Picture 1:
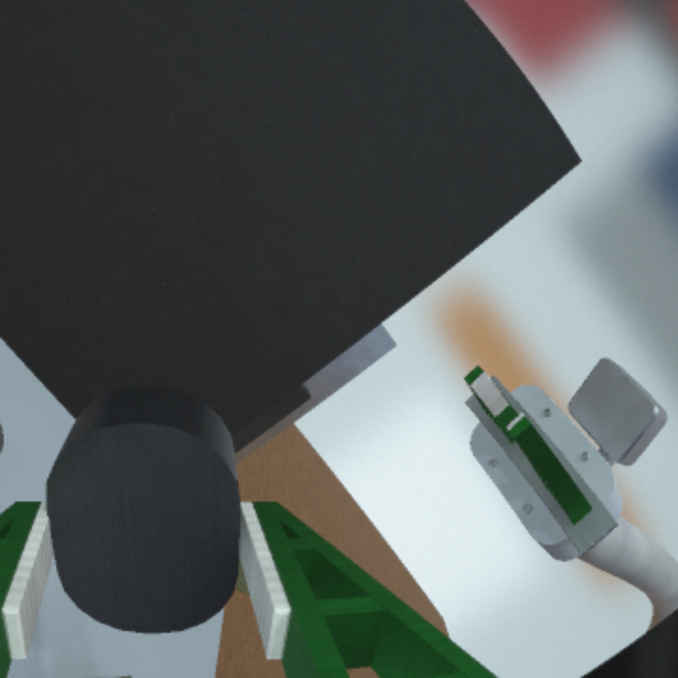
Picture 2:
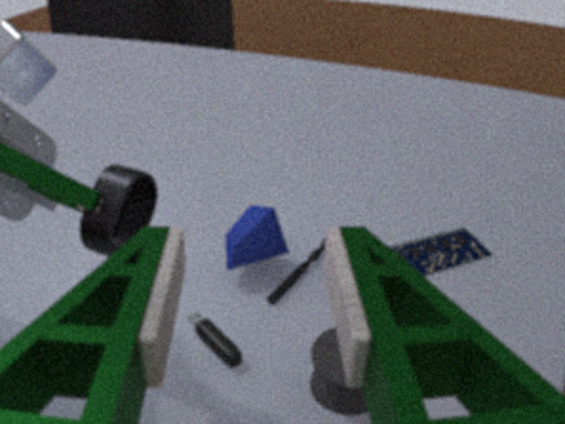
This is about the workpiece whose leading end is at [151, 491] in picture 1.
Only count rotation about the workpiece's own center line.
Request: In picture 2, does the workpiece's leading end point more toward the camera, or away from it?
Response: Toward

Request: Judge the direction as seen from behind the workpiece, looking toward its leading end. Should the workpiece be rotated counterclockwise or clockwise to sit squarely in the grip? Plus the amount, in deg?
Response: 3° clockwise
